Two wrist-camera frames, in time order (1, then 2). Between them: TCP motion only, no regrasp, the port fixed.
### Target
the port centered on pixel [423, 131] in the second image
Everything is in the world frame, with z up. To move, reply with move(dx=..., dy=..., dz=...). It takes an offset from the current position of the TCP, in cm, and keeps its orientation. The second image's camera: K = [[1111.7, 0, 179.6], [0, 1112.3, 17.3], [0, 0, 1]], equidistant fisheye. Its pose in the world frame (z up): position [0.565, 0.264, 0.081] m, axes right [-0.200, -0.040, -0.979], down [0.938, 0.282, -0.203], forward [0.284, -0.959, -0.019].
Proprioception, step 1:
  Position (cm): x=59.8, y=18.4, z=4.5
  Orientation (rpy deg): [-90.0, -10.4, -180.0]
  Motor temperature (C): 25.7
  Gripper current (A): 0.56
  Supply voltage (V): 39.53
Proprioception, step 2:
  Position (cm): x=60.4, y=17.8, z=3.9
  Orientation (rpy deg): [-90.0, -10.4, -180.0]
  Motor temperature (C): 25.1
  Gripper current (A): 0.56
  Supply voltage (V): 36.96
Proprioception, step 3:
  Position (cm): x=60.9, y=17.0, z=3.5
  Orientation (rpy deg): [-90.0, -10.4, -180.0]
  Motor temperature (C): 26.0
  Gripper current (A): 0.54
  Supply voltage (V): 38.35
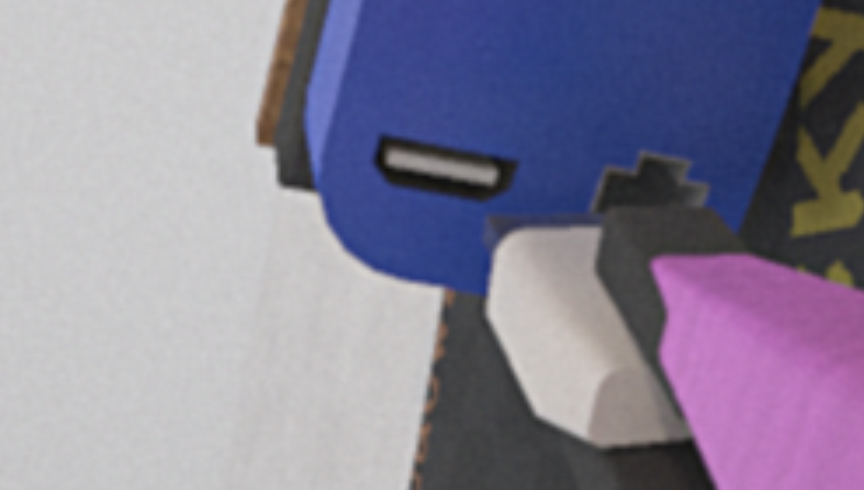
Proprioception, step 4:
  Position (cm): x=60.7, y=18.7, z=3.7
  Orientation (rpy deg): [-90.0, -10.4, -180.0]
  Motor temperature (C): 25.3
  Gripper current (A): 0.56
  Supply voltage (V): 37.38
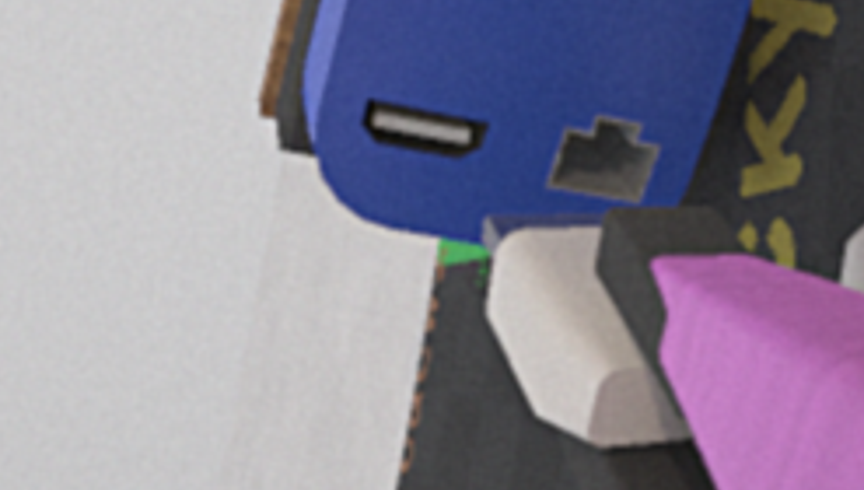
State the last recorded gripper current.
0.56 A

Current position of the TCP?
x=60.7, y=18.7, z=3.7

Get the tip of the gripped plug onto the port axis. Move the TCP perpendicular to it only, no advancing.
move(dx=-0.1, dy=0.0, dz=1.0)

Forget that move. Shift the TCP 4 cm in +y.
move(dx=0.0, dy=4.0, dz=0.0)

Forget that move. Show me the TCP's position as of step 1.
x=59.8, y=18.4, z=4.5
